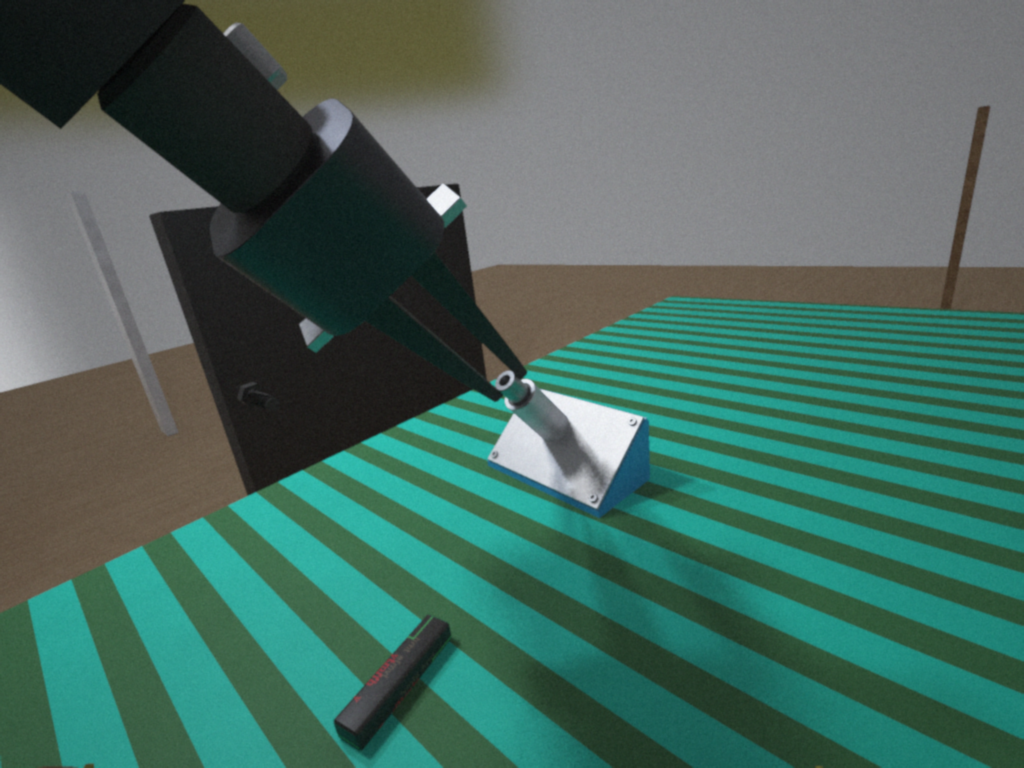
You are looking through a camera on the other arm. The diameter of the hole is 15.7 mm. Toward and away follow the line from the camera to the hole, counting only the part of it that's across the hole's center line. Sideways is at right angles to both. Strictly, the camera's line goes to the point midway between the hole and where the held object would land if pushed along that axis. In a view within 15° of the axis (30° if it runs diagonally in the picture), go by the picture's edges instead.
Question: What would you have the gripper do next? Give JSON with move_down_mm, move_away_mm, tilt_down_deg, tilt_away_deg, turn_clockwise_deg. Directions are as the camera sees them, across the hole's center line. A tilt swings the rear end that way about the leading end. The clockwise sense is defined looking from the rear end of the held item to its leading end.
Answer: {"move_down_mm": 0.0, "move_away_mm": 0.0, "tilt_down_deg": 0, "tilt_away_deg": 0, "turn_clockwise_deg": 0}
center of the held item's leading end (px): (517, 392)
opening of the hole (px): (519, 394)
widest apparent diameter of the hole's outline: 23 px
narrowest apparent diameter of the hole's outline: 16 px
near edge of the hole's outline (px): (525, 399)
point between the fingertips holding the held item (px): (510, 385)
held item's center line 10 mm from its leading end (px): (509, 385)
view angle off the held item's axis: 48°
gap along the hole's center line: 2 mm
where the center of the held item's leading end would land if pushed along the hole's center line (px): (519, 394)
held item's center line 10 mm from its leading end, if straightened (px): (509, 385)
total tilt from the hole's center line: 0°
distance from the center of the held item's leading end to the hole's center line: 0 mm
